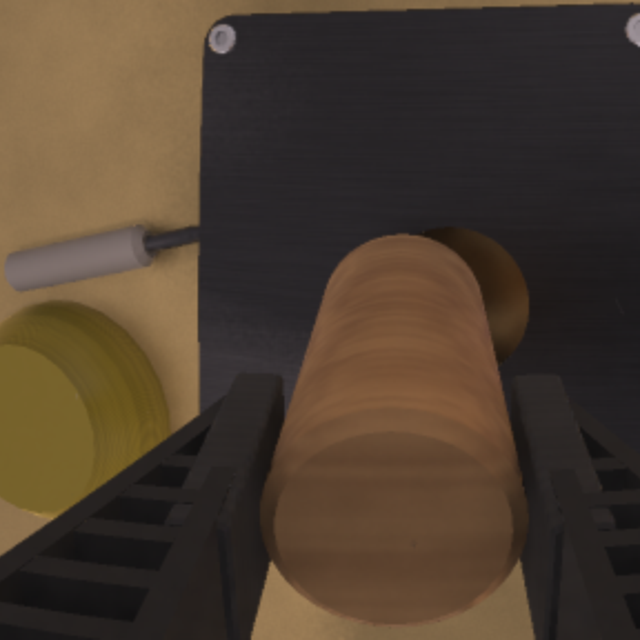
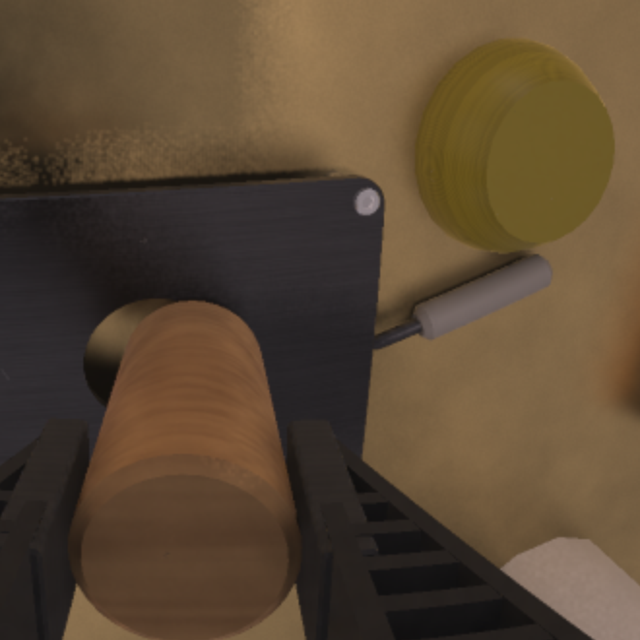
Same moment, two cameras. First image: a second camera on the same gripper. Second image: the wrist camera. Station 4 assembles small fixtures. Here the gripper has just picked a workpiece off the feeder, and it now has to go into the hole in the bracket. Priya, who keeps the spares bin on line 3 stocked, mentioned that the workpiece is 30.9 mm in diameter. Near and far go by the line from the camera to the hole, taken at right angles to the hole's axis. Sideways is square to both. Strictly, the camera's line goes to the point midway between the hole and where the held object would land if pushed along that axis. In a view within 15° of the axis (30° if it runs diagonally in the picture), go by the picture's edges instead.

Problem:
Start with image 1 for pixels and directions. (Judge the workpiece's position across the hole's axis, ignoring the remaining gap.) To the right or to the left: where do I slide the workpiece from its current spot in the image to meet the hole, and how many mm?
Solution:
To the right, 8.5 mm

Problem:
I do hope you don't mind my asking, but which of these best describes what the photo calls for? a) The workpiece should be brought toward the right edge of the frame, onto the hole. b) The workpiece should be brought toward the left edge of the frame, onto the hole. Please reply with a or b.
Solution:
a

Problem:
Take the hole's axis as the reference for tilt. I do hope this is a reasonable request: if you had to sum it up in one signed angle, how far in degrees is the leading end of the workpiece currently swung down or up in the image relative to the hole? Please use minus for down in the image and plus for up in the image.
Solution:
+9.4°

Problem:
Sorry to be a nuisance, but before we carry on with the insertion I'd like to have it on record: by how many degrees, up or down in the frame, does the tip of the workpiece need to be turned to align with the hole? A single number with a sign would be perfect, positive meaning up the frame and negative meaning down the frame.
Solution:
-9.4°

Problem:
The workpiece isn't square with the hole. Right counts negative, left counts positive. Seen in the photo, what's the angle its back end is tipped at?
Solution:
-14.4°

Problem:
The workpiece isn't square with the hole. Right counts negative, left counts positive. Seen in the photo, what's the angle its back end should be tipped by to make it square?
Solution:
14.4°
